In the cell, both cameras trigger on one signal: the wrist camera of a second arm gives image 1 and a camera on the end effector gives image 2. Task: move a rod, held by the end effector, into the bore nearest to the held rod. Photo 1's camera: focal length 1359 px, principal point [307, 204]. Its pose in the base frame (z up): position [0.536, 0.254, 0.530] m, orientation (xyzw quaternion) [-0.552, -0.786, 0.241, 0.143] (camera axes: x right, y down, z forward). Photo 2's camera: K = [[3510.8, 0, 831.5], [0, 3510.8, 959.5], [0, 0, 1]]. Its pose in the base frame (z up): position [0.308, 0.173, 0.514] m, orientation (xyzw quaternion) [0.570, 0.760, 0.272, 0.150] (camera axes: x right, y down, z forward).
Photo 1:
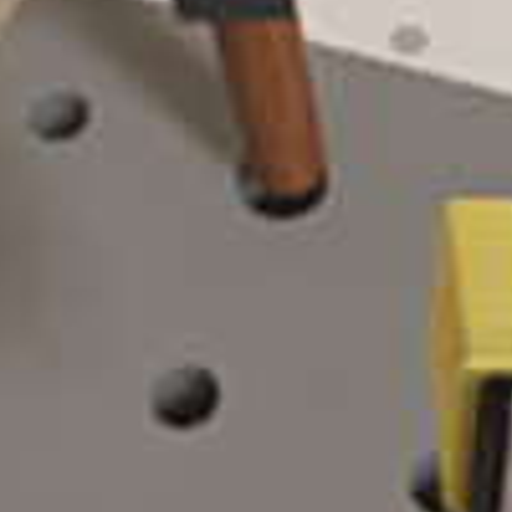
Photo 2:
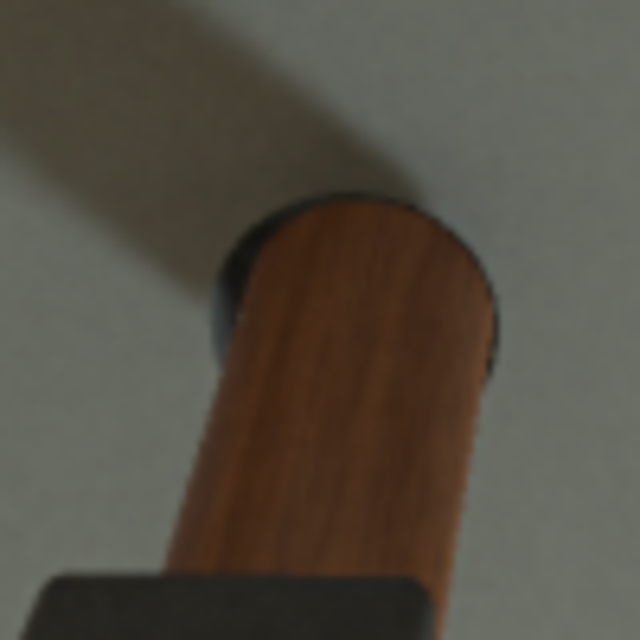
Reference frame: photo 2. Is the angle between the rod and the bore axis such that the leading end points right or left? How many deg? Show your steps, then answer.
Leading end at [369, 316]
20 mm back along its center line: [334, 469]
If it were straight, that would be at [361, 468]
The difference has a component of 27.2 px left
At about 17.7 px/mm, that's 27.2 / 17.7 = 1.5 mm
Its tail end leans asin(1.5 / 20) = 4° that way, so its leading end points right
Answer: right, 4°
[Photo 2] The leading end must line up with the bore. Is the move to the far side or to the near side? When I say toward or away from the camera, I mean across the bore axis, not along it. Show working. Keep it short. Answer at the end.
Photo 2: leading end at [369, 316], bore at [355, 327]
Photo 1: leading end at [288, 162], bore at [282, 180]
Let g be the gap along the axis, d the offset away from photo 2's camera, and s the offset to the right in photo 2
s ≈ 0.9 mm
In photo 2 it looks -0.8 mm out along the axis: 0.43 g + 0.9 d = -0.8
In photo 1 it looks 3.4 mm out along the axis: 0.55 g - 0.8 d - 0.23 s = 3.4
Solving: g = 3.1 mm, d = -2.4 mm
Answer: far side
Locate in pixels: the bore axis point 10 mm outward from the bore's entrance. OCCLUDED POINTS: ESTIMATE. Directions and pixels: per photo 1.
[279, 151]
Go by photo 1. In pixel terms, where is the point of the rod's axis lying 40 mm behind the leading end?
[257, 28]
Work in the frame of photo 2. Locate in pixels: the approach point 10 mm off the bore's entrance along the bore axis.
[350, 400]
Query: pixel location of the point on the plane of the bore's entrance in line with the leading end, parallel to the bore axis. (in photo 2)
[370, 294]
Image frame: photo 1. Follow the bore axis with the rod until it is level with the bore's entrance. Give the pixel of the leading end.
[288, 171]
